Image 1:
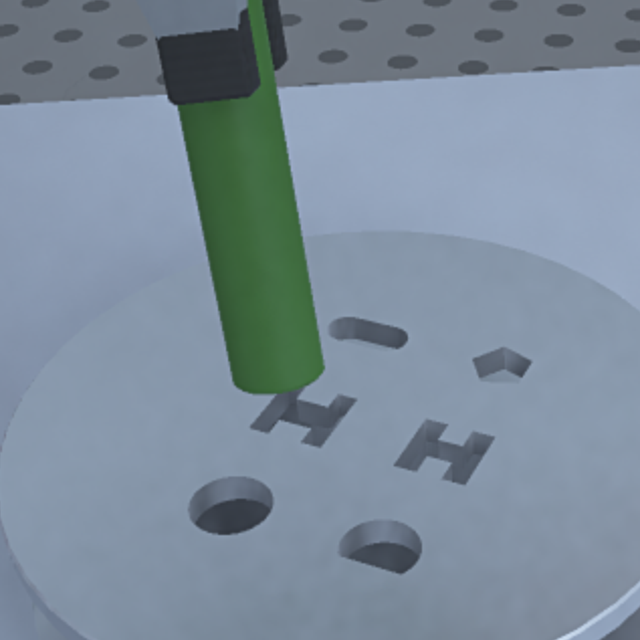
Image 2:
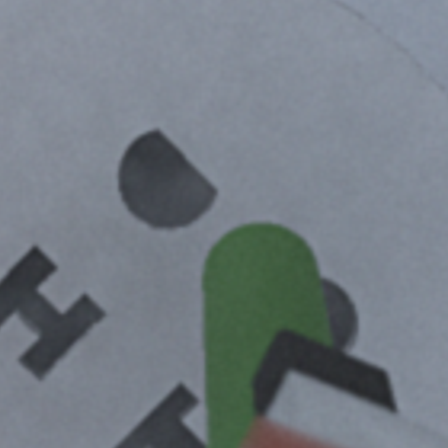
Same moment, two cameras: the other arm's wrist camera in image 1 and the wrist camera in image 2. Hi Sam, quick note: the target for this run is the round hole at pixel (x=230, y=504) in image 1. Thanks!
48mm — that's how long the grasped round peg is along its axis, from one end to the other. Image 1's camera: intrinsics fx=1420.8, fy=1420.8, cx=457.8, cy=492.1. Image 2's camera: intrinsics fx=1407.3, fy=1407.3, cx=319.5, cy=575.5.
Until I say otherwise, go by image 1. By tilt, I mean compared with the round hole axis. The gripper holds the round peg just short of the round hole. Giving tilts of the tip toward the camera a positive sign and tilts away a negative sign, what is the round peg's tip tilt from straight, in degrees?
+18°
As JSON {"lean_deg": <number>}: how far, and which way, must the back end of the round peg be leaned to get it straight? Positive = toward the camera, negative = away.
{"lean_deg": 18}
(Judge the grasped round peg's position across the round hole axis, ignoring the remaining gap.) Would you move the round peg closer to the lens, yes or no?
No
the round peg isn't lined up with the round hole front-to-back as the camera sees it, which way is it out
forward, toward the camera
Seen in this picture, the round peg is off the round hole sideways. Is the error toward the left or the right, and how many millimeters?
Toward the right, 8.4 mm
